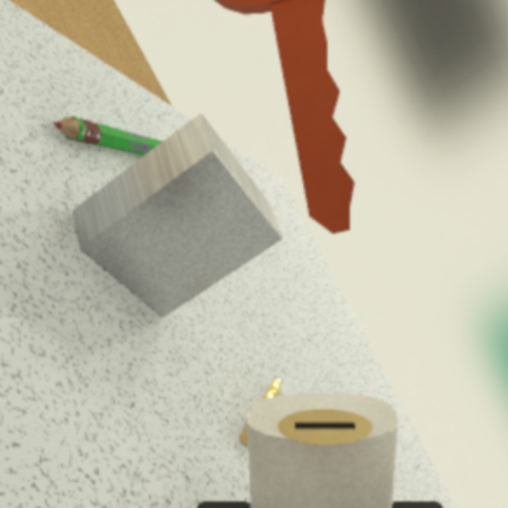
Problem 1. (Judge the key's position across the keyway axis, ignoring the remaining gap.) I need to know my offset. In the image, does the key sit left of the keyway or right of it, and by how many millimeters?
Right of it, 1.7 mm

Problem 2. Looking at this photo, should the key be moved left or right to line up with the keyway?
It should be moved left.

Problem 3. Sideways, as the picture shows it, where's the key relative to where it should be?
Too far right

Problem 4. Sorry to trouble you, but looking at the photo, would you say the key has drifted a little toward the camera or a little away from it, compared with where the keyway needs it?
away

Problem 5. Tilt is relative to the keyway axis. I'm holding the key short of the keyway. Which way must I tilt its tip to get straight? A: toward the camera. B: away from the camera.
B

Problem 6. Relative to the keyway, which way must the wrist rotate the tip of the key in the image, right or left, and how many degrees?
Left, 12 degrees

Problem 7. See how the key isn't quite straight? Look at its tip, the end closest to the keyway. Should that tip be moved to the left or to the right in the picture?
Left

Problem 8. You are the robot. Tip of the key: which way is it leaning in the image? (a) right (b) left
a
